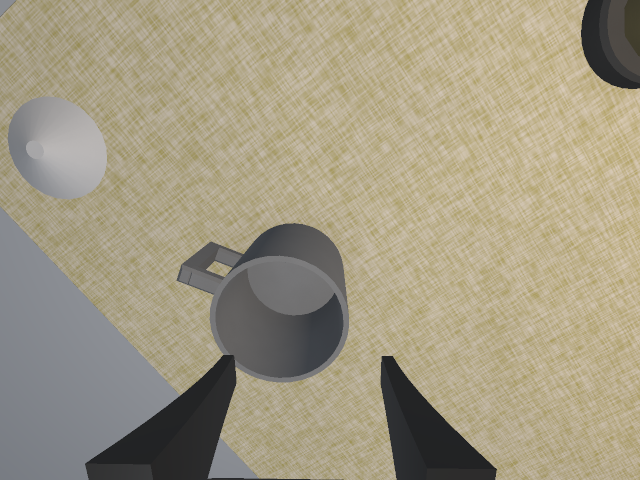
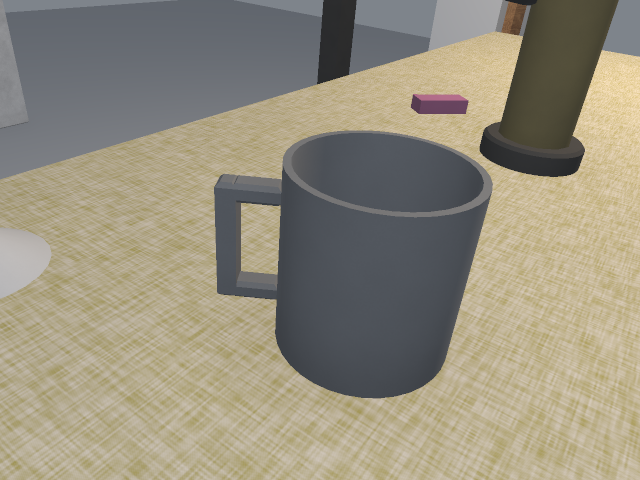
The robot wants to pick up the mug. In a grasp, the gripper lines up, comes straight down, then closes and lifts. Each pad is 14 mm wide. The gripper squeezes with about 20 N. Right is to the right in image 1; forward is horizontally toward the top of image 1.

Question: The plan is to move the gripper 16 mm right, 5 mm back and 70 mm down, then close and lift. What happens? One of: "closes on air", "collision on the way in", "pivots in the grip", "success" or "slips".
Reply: success

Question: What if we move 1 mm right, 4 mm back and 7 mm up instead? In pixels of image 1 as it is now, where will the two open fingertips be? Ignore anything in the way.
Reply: [233, 387] and [385, 388]

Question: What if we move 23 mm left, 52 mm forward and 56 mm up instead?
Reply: [58, 322] and [323, 322]
